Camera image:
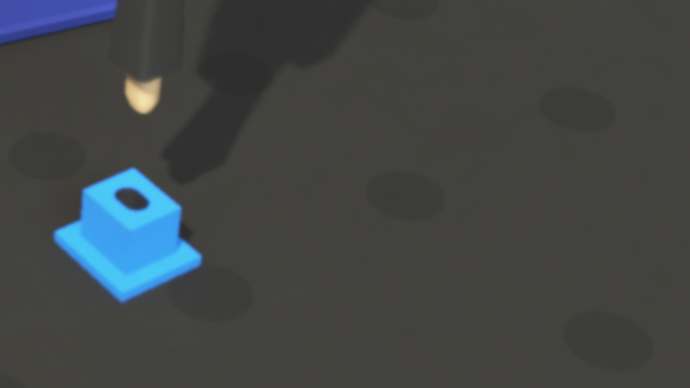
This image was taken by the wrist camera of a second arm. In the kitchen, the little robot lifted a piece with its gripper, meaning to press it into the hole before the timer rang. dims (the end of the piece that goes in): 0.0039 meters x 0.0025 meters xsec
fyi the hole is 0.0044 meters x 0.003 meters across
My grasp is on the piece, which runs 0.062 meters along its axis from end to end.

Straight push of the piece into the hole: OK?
Yes. It's lined up and straight, so push it straight in.
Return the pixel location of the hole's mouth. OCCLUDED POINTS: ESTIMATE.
[131, 199]
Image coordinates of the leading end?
[140, 105]
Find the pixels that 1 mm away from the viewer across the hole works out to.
5.9
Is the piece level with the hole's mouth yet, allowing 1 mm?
No
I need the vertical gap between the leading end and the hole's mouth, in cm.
1.19
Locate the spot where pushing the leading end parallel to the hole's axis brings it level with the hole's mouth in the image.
[131, 198]
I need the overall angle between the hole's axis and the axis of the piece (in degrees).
0
